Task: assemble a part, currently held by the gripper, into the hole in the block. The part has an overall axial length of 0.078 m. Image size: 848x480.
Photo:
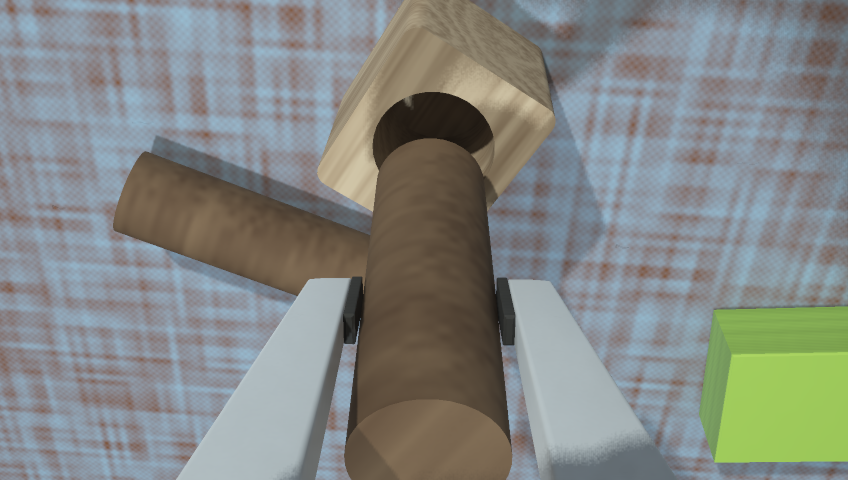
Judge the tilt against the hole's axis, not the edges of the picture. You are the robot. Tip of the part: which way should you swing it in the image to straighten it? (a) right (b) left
a

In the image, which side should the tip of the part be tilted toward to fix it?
Right

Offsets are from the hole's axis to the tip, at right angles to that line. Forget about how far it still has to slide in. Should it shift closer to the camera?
Yes
